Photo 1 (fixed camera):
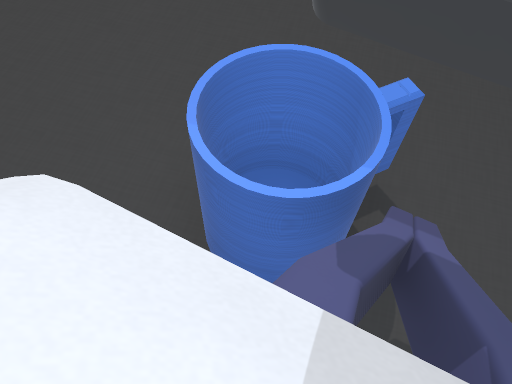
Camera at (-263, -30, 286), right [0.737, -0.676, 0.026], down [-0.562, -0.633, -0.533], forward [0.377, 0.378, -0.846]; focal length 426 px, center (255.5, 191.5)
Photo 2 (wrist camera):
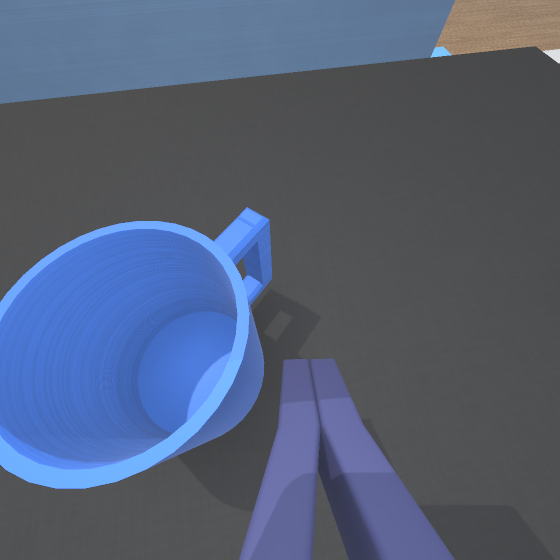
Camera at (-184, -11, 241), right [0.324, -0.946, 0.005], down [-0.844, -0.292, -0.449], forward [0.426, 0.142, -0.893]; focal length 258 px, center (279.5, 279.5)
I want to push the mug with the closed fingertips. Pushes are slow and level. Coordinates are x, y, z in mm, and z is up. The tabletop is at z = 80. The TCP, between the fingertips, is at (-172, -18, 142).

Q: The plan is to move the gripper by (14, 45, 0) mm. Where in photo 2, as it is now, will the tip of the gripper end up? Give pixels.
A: (211, 307)

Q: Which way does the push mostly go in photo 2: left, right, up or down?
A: left

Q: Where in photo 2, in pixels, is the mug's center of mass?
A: (188, 345)

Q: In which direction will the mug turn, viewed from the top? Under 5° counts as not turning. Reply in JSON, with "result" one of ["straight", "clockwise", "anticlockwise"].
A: {"result": "anticlockwise"}
